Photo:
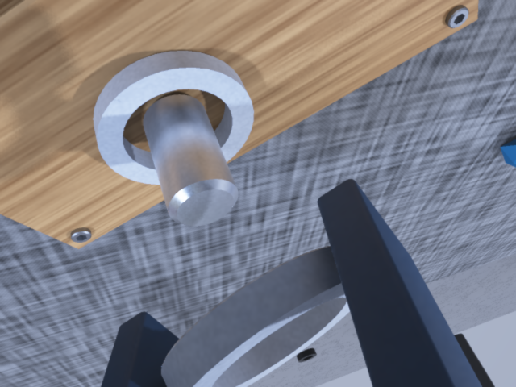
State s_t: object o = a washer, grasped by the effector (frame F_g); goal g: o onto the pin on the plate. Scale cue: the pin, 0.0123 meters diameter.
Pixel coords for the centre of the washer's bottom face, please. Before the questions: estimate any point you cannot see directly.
[261, 313]
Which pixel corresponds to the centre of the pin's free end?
[205, 208]
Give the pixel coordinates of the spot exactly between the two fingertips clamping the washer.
[259, 288]
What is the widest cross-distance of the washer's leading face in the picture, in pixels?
225
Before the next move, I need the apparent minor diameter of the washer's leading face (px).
56
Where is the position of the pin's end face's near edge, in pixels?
[199, 192]
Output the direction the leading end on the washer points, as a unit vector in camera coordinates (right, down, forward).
[-0.53, -0.72, 0.45]
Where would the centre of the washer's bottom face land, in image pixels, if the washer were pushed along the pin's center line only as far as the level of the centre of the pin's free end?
[216, 193]
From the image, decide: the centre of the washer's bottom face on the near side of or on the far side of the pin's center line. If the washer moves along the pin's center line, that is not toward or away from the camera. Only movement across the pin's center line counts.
near side
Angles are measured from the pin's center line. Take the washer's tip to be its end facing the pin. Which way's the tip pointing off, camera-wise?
Toward the camera.
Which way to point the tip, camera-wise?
Away from the camera.
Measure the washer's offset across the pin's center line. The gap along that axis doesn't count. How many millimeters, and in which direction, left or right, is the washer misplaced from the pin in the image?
3 mm, right
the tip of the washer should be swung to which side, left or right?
right
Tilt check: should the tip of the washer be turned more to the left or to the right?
right
